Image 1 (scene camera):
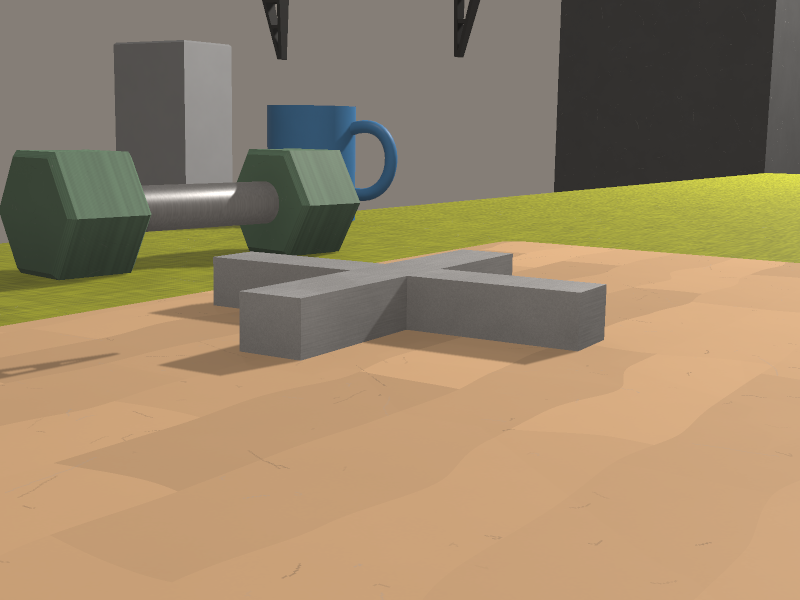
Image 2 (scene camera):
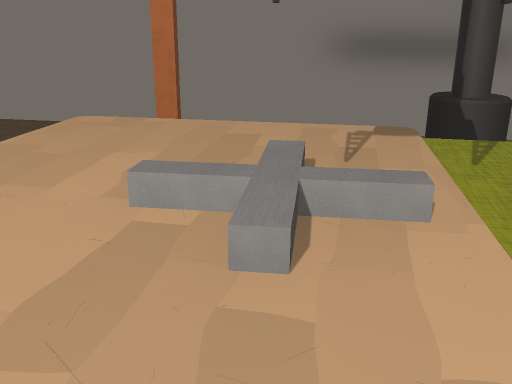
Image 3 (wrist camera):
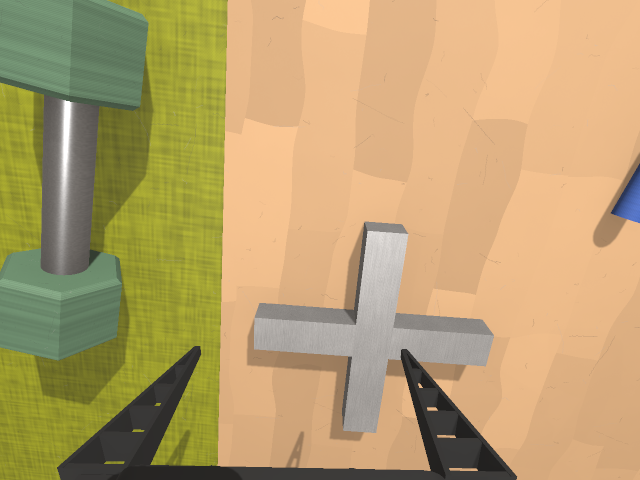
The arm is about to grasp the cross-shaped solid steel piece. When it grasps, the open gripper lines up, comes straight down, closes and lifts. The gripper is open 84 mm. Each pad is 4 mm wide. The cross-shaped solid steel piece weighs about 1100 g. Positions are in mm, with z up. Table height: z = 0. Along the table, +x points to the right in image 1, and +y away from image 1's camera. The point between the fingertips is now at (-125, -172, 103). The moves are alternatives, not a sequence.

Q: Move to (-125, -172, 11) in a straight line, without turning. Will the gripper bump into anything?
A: Yes.

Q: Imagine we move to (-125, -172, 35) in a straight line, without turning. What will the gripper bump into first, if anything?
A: Nothing

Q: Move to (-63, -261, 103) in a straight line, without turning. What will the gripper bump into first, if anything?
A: Nothing
